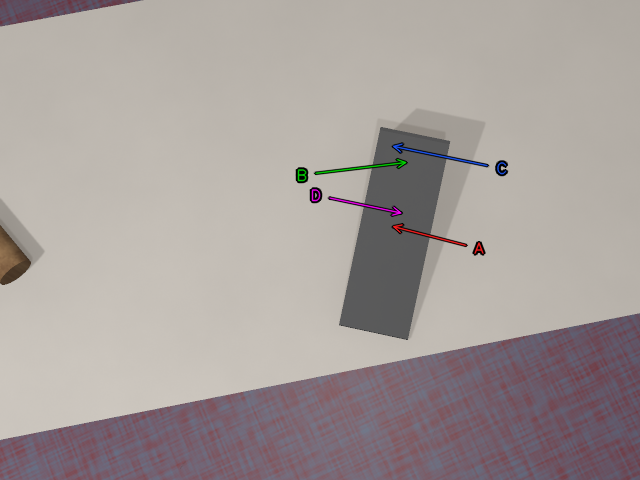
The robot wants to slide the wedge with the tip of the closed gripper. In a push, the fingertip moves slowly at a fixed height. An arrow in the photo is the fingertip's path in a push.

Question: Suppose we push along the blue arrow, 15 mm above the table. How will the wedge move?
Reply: It slides, and turns counterclockwise by about 35° (seen from above).
